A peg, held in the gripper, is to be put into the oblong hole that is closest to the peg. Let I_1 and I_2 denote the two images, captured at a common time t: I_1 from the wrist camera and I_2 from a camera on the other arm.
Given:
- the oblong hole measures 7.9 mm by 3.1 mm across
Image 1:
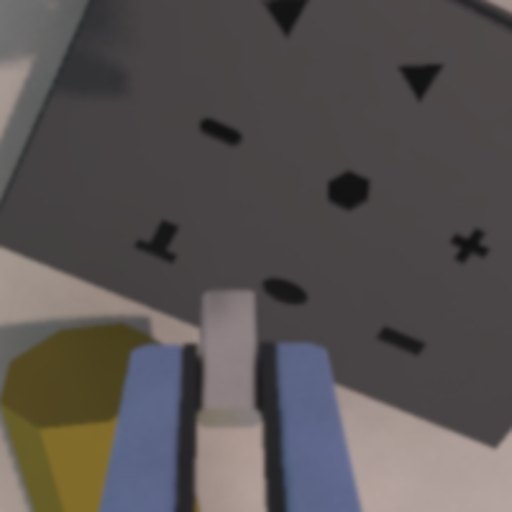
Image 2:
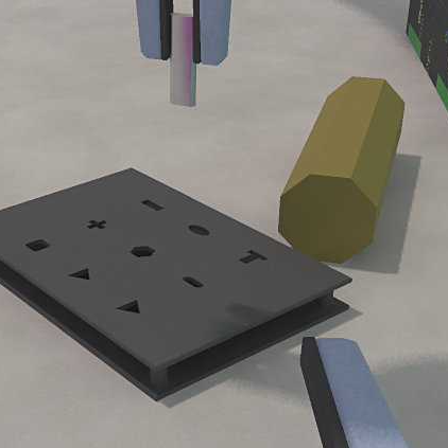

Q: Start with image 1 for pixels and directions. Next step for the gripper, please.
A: Twist the peg 27° clockwise, as seen from its rear end. Move the peg 2.1 mm left and 4.4 mm away from the camera. Then push it straight in.
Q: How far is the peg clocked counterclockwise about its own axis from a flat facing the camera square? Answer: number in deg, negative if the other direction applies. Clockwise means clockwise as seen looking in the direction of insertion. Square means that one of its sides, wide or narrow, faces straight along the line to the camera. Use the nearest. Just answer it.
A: 1
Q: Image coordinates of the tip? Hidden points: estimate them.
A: (230, 299)
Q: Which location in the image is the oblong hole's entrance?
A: (220, 132)
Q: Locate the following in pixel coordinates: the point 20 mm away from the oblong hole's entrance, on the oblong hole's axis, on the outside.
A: (218, 187)
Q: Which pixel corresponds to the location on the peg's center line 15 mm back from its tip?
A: (229, 368)
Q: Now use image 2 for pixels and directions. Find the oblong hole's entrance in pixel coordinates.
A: (193, 281)
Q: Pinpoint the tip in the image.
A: (182, 103)
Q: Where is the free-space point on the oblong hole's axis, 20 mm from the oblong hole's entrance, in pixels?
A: (194, 224)
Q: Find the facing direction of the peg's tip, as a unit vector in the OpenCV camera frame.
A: [0.03, 0.85, 0.53]
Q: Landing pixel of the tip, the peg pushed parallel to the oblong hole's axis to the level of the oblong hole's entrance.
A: (181, 286)
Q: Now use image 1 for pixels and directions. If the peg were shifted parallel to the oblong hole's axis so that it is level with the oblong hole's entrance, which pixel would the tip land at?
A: (233, 109)
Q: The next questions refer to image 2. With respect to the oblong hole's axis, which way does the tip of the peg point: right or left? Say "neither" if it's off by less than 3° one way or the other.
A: neither
